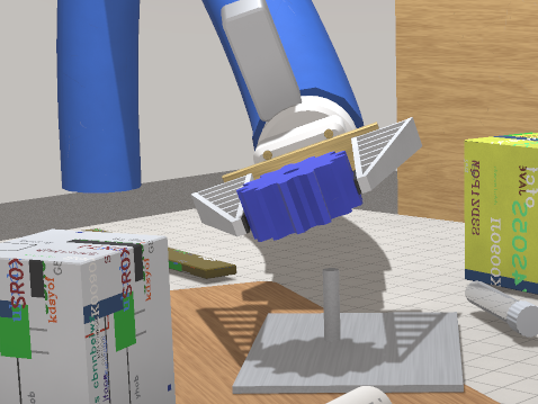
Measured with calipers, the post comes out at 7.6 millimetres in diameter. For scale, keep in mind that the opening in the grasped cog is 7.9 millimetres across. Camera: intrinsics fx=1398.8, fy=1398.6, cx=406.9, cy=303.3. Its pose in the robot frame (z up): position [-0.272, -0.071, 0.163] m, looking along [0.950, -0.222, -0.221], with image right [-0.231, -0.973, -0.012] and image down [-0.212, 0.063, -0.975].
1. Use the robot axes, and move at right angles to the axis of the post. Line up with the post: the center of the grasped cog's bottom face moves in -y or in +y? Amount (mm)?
-y, 9.1 mm

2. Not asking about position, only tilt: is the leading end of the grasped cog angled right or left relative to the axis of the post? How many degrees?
right, 18.2 deg

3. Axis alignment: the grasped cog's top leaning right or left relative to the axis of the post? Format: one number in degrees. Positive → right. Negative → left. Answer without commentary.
-18.2

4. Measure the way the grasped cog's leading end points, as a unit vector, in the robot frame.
[-0.04, -0.31, -0.95]

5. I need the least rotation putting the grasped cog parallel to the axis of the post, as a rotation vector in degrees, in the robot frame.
[18, -2, 0]

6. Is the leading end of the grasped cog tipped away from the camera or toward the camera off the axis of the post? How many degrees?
away, 1.0 deg
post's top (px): (330, 269)
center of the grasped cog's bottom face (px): (309, 219)
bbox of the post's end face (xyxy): [322, 267, 339, 271]
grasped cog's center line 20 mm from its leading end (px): (294, 178)
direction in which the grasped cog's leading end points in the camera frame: [0.32, 0.91, 0.25]
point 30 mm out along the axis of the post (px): (329, 204)
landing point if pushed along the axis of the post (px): (310, 269)
